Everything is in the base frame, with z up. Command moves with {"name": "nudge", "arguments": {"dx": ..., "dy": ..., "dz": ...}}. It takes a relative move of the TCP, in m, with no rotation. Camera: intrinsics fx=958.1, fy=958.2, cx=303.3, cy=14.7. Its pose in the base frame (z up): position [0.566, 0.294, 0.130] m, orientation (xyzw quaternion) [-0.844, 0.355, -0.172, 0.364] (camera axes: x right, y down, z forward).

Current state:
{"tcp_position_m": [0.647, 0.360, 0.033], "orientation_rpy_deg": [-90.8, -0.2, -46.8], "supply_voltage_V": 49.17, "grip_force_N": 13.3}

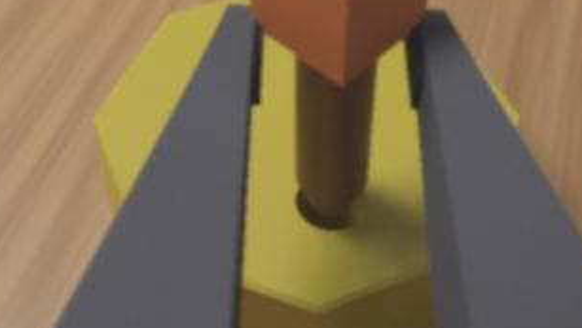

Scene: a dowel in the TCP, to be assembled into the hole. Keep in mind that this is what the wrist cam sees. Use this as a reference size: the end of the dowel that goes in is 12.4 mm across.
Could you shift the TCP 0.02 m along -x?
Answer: {"name": "nudge", "arguments": {"dx": -0.020, "dy": 0.000, "dz": 0.000}}

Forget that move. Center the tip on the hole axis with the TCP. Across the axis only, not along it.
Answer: {"name": "nudge", "arguments": {"dx": 0.000, "dy": 0.000, "dz": 0.000}}
